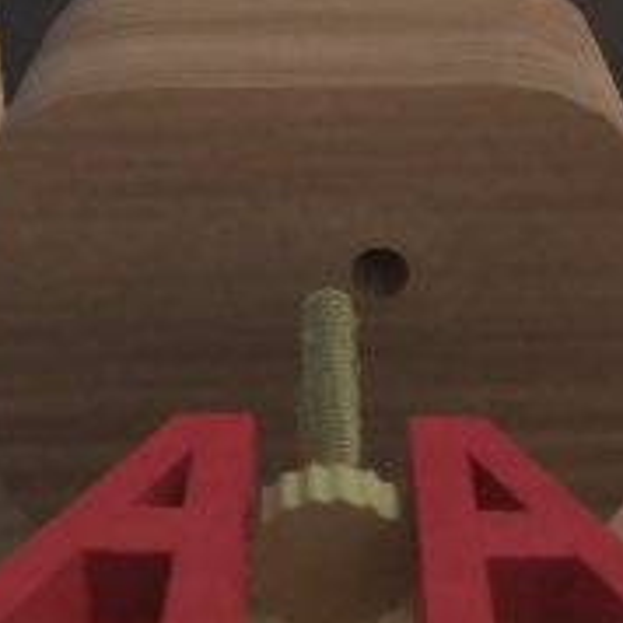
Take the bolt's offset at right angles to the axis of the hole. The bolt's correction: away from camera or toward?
Toward the camera.
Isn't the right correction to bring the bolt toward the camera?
Yes
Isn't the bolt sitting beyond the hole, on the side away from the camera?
Yes
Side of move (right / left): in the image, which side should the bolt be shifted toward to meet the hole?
Right
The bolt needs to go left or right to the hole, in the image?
Right
